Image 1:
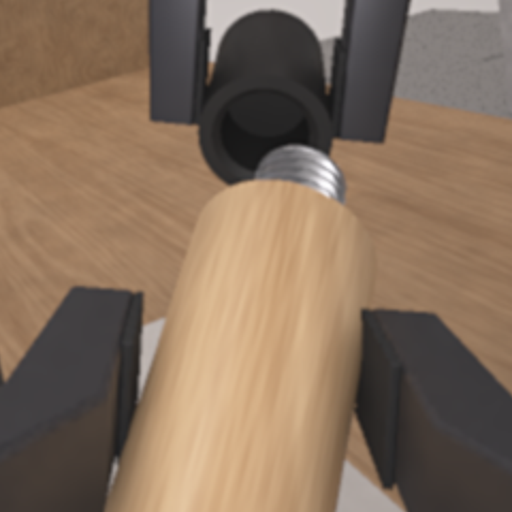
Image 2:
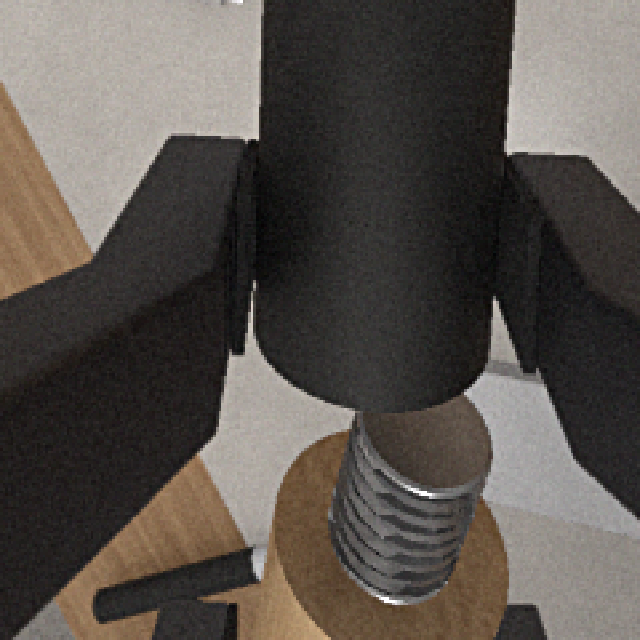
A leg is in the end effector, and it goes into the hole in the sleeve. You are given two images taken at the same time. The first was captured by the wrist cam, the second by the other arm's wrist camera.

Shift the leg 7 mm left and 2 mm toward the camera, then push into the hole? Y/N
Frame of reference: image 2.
No. Tilt the leg's back end 9.7 deg right and 9.3 deg toward the camera, pivoting on its tip. Then make that move, and slide it straight in.

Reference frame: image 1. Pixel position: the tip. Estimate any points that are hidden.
(301, 180)

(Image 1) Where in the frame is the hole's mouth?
(264, 137)

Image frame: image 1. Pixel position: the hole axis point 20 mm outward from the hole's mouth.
(261, 188)

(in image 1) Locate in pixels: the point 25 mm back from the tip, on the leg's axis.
(275, 282)

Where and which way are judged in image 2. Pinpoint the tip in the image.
(425, 425)

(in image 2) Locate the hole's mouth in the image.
(370, 326)

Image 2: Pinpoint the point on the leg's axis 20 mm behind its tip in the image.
(388, 545)

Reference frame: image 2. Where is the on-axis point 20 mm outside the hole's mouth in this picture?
(362, 485)

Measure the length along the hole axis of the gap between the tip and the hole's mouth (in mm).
13

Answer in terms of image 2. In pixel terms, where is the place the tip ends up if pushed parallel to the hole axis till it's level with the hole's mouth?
(432, 321)

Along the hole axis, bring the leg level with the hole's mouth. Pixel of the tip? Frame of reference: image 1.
(300, 147)
